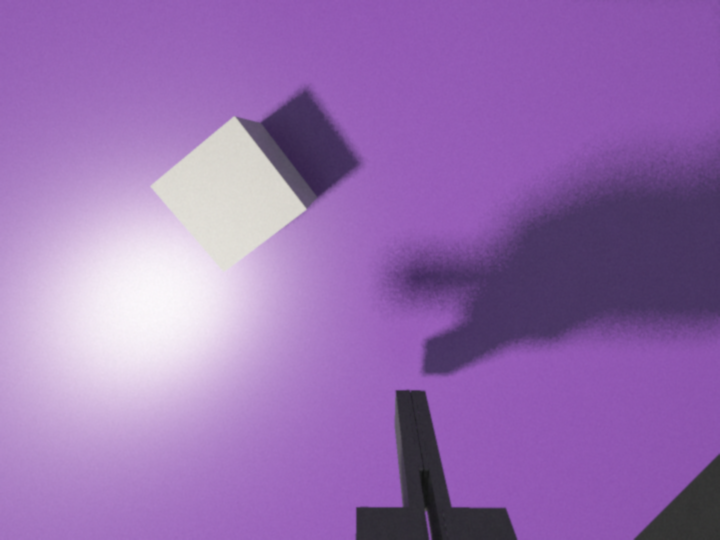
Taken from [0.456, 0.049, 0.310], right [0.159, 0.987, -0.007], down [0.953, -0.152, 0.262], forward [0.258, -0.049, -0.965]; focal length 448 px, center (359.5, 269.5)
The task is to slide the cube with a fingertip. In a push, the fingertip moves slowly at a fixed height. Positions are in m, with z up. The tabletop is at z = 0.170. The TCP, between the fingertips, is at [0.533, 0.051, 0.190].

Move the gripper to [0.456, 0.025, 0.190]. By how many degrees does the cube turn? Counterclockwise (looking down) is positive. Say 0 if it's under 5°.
48

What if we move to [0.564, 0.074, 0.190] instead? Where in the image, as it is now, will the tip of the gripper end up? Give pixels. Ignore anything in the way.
[492, 483]

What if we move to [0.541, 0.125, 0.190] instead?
[656, 397]
